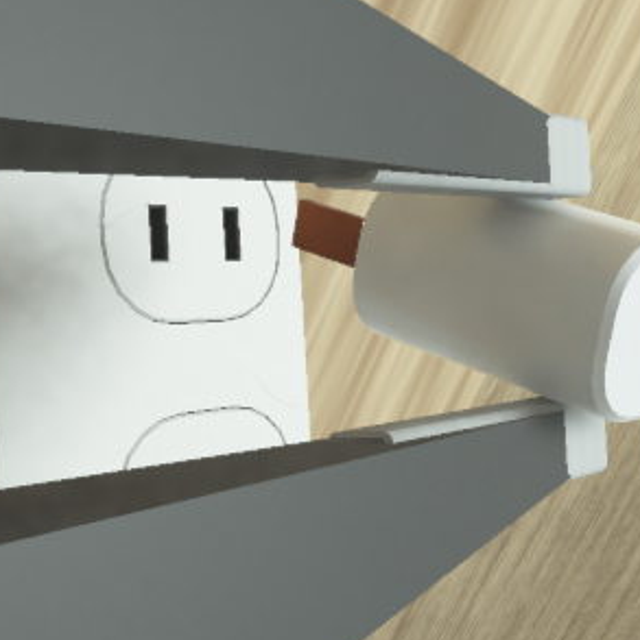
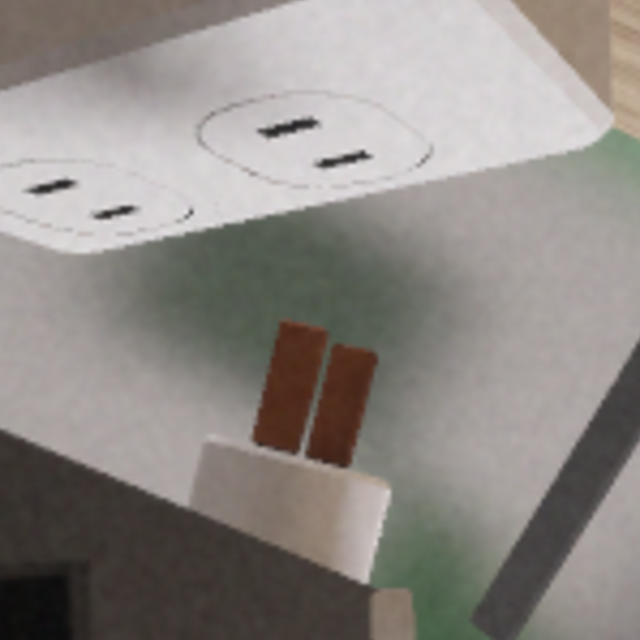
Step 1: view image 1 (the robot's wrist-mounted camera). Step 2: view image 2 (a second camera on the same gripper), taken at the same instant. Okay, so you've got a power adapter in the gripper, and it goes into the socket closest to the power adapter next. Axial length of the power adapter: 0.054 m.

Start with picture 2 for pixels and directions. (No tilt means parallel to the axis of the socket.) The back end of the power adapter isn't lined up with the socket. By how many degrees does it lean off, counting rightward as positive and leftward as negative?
-17°

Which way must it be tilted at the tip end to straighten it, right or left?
left

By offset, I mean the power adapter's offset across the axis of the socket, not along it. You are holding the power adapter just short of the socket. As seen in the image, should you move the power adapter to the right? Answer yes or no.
No

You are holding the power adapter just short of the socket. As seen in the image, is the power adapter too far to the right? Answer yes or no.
Yes

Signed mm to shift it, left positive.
1 mm

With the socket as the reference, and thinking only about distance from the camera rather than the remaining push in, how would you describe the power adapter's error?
Further from the camera than the target

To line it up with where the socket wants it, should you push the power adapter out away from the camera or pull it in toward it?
Pull in

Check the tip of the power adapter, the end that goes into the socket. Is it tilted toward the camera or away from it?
Toward the camera
